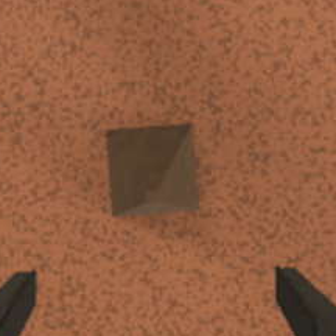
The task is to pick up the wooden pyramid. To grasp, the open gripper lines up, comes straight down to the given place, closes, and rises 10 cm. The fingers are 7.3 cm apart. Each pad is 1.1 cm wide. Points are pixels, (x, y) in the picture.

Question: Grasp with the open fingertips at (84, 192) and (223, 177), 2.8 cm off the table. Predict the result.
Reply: It's held firmly, and lifts cleanly.
